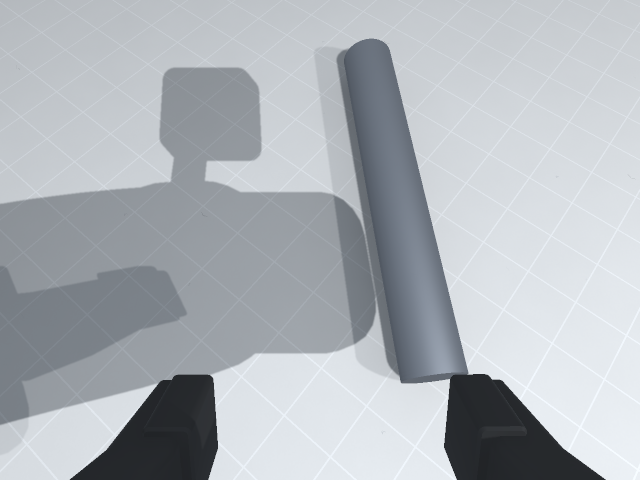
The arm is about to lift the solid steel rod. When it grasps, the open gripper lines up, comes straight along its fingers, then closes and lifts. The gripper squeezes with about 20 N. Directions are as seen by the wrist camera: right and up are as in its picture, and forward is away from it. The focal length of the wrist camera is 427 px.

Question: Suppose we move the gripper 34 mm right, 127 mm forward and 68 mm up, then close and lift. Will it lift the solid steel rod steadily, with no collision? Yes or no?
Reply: Yes

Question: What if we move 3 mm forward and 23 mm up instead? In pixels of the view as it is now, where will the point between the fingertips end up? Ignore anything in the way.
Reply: (331, 301)

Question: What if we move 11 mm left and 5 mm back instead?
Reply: (277, 422)
